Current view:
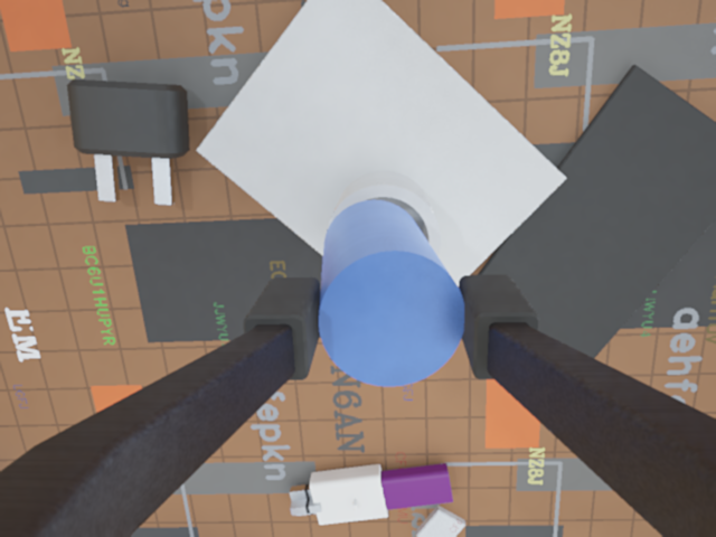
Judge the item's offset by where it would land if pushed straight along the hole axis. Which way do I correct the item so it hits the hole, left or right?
right

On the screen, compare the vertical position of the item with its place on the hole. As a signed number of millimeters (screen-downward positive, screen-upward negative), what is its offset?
-2.1 mm

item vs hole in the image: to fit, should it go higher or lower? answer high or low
low

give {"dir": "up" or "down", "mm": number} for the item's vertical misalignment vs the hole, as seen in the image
{"dir": "up", "mm": 2.1}

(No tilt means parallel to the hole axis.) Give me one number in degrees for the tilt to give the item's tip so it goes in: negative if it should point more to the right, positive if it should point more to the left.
-5°
